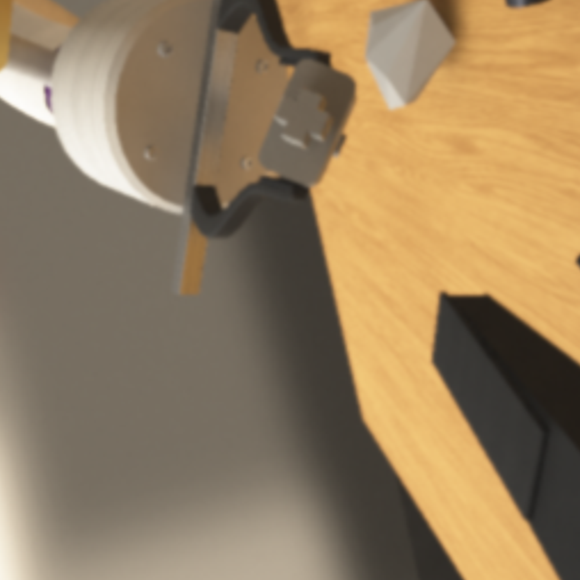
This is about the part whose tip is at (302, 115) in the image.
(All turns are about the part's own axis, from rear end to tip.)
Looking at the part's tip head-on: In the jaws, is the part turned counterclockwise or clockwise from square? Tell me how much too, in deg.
13.2° clockwise

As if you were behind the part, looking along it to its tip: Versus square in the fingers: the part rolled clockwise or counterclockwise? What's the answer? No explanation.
Counterclockwise
